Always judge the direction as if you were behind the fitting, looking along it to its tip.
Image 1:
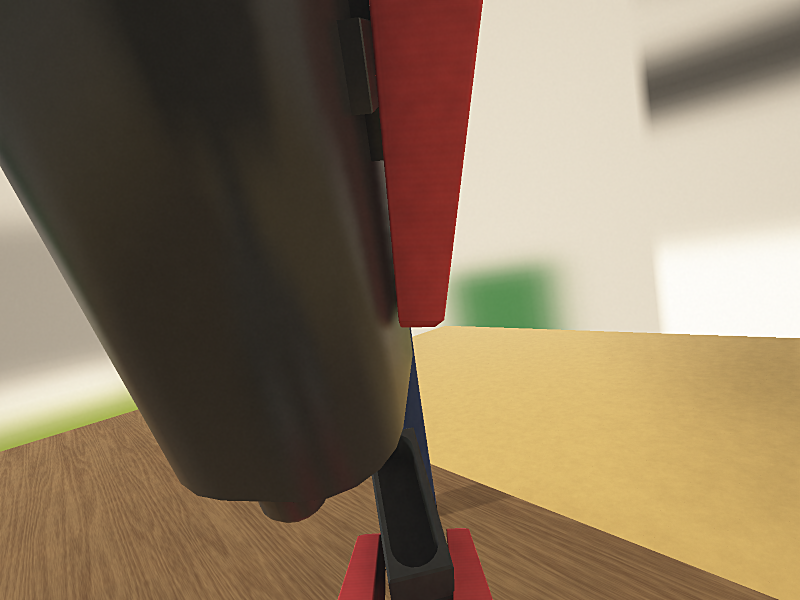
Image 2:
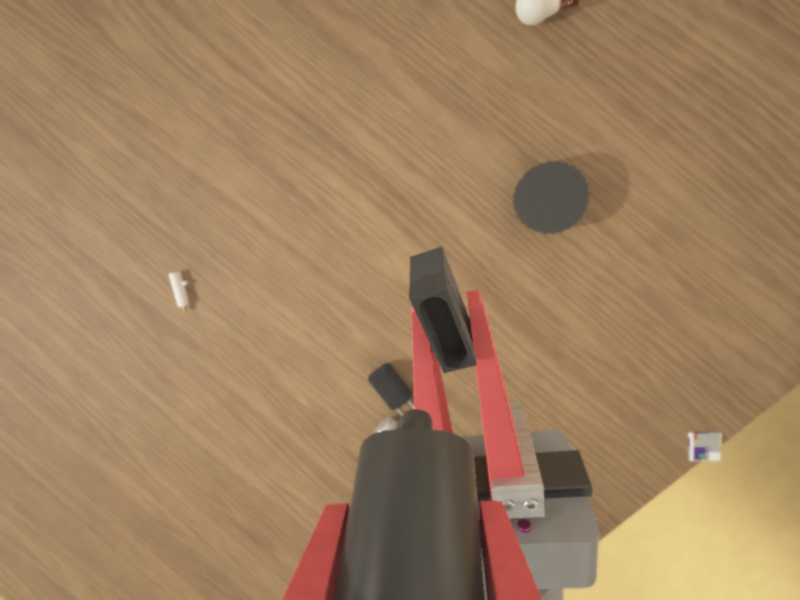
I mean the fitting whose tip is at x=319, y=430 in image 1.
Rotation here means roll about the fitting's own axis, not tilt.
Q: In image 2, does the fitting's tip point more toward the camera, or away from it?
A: away
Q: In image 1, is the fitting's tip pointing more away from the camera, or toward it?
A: away
